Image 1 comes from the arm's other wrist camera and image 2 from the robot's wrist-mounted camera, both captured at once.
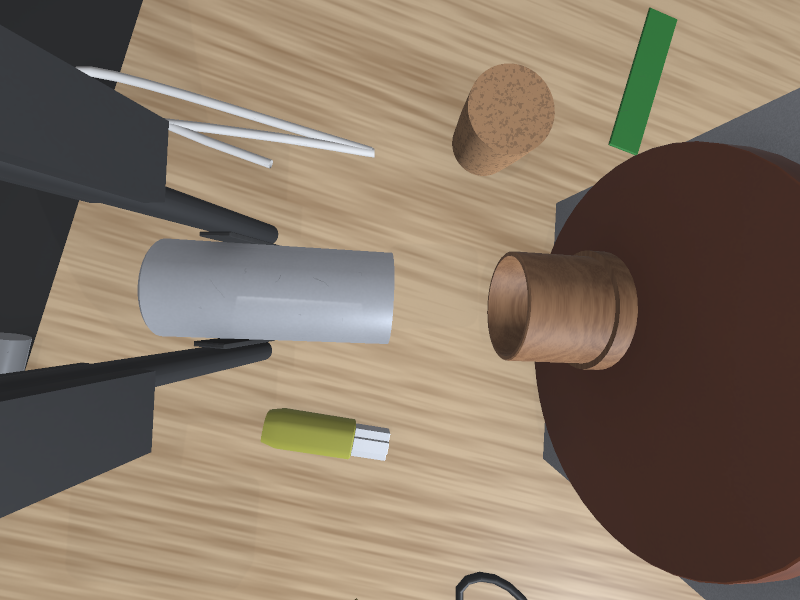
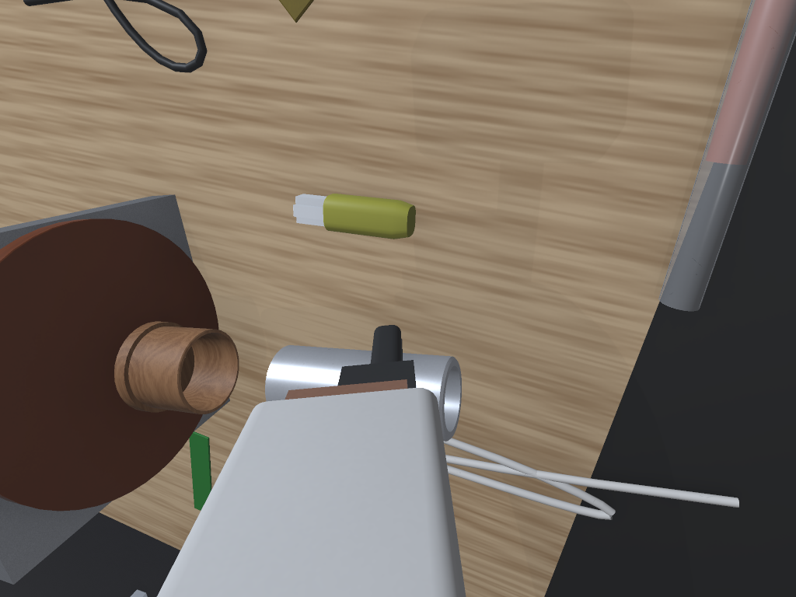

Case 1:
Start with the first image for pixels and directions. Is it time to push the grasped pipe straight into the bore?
Yes. It's lined up and straight, so slide it straight in.
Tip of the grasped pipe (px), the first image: (389, 298)
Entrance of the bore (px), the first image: (505, 305)
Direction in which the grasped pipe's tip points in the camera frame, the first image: [0.99, 0.05, 0.12]
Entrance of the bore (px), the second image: (211, 371)
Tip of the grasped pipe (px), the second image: (287, 381)
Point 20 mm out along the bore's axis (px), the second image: (249, 375)
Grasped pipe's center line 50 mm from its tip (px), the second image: (403, 393)
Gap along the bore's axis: 39.8 mm
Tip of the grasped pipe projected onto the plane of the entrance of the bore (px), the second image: (209, 373)
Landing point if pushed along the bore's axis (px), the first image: (506, 304)
